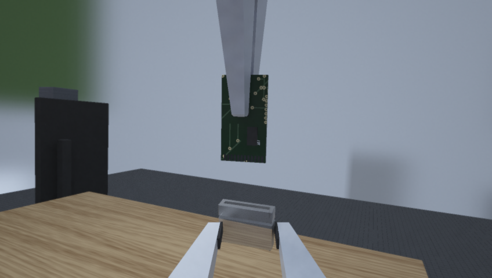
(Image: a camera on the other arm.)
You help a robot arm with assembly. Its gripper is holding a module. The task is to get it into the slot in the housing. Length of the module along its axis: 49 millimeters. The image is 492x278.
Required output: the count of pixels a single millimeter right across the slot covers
1.7

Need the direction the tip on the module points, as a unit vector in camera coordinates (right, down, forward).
[-0.02, 0.99, 0.12]

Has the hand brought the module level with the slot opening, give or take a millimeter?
no

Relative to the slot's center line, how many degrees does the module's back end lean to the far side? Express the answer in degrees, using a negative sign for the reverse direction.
+7

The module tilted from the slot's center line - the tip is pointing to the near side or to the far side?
near side

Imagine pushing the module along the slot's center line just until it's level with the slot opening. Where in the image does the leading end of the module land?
x=243, y=203

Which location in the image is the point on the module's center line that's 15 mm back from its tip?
x=243, y=136

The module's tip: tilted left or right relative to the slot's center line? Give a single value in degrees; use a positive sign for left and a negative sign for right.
+1

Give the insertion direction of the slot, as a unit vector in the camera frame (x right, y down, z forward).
[-0.01, 0.97, 0.24]

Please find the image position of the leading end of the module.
x=243, y=161

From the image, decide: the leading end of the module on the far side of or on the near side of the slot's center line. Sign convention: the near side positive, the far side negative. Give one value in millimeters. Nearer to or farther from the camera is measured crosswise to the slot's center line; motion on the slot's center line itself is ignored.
-2.6

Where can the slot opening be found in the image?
x=246, y=205

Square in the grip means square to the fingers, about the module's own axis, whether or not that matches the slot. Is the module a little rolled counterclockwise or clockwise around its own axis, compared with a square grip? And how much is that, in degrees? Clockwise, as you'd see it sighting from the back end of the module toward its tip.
5° counterclockwise

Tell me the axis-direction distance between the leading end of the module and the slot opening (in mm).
26.3

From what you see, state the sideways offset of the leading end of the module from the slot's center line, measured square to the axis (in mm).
3.4
